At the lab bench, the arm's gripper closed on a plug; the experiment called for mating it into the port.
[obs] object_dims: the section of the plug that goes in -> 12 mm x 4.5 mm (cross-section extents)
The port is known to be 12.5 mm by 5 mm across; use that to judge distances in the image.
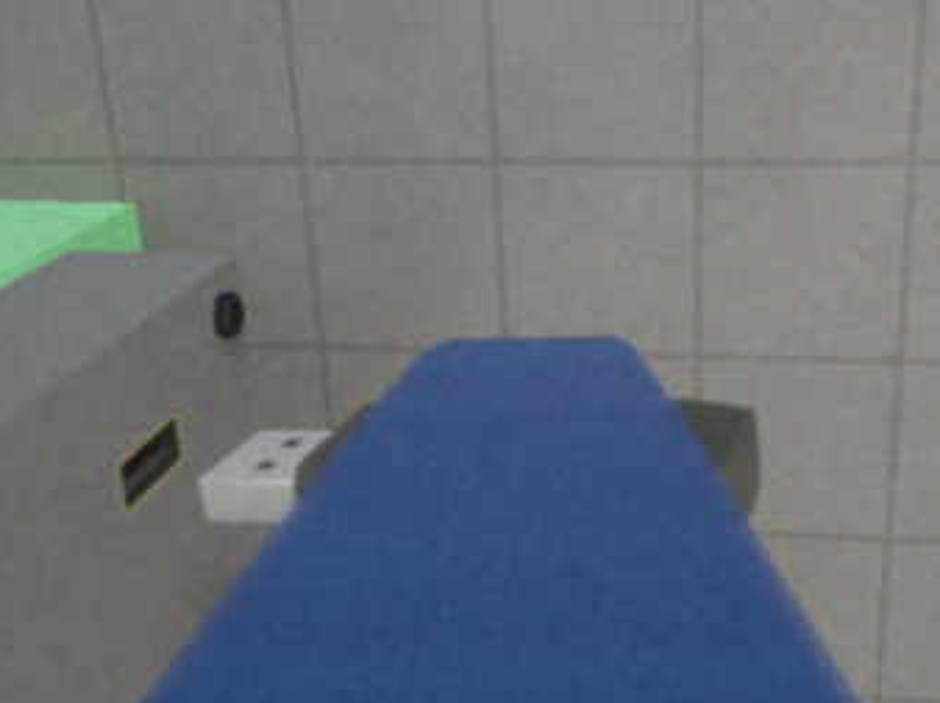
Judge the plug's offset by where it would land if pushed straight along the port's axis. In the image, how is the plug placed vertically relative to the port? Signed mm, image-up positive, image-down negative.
-0.8 mm

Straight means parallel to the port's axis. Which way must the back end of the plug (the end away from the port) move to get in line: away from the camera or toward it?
Away from the camera

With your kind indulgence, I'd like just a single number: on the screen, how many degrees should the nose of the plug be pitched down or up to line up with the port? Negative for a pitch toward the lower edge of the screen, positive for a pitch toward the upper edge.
+2°
